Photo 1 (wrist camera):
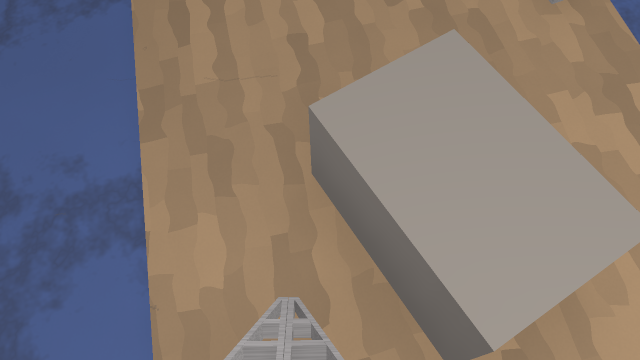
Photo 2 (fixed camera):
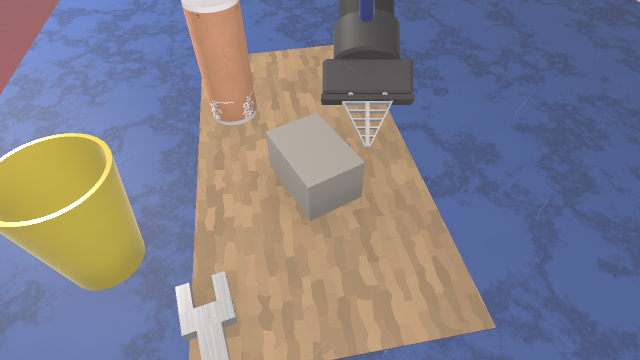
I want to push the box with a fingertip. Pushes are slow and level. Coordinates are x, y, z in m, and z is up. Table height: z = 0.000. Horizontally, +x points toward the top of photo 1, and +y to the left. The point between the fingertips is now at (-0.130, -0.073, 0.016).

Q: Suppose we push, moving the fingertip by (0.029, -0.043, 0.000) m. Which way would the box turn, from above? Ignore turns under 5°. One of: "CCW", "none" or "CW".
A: none
